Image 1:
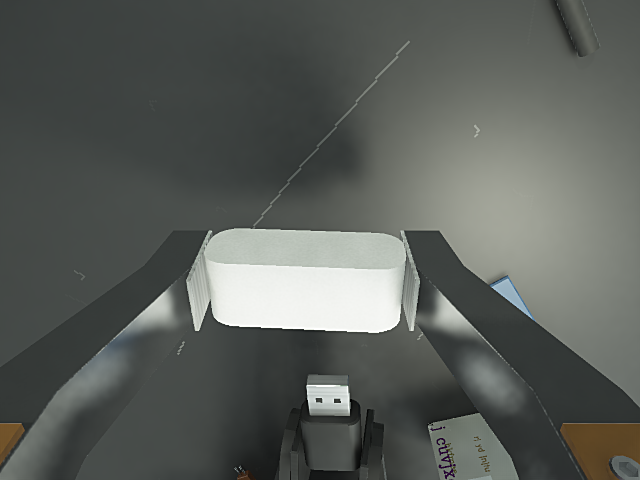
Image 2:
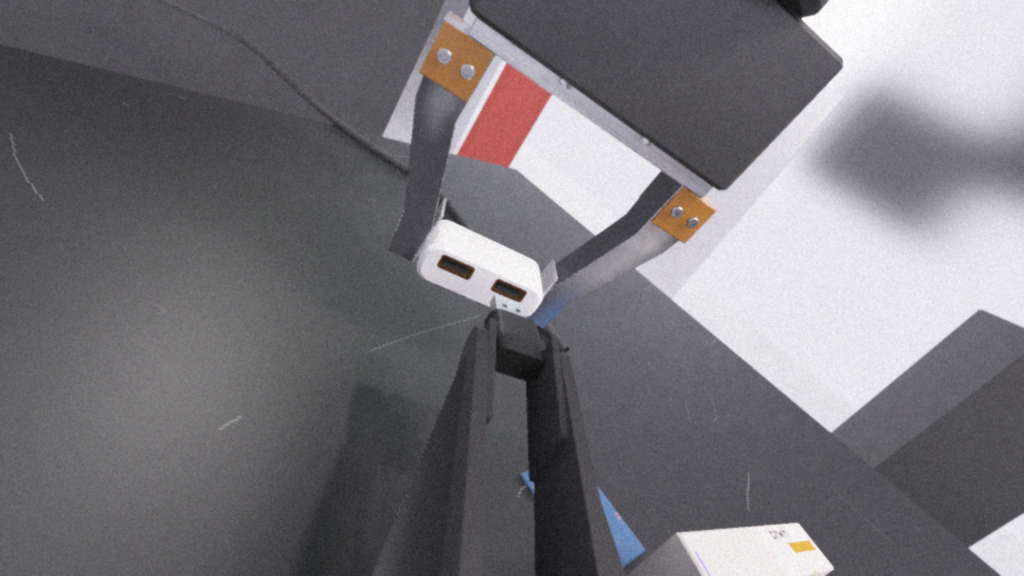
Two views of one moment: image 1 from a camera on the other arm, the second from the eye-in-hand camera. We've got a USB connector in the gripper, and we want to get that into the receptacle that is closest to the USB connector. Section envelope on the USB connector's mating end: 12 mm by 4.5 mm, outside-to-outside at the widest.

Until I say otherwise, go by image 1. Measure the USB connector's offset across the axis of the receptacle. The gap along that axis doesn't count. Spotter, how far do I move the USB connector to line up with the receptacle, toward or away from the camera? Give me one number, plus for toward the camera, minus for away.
-5.2 mm
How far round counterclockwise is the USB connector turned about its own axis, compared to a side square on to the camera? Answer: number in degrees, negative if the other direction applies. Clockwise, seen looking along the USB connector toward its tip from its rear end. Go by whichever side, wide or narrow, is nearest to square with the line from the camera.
8
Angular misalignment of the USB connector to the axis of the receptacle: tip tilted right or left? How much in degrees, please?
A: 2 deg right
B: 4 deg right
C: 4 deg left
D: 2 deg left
C
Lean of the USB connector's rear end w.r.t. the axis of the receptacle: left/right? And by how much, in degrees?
Right, 4 deg
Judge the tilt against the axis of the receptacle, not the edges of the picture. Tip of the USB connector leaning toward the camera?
No
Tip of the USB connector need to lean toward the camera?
Yes
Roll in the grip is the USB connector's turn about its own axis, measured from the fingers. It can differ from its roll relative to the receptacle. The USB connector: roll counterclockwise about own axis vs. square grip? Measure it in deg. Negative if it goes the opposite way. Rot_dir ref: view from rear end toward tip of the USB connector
-6
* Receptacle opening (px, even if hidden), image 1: (344, 319)
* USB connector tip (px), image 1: (327, 379)
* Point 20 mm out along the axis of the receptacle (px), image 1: (343, 372)
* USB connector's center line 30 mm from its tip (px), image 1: (333, 451)
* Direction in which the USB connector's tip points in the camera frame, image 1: [-0.07, -0.89, -0.45]
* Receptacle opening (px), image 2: (508, 290)
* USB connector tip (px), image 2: (506, 303)
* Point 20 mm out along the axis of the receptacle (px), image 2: (510, 321)
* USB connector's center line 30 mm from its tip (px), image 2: (516, 360)
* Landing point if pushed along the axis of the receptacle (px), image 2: (505, 276)
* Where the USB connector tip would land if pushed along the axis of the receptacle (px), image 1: (328, 331)
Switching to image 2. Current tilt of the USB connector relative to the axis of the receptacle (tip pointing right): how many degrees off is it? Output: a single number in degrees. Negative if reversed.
-4
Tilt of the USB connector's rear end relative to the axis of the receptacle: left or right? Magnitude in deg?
Right, 4 deg
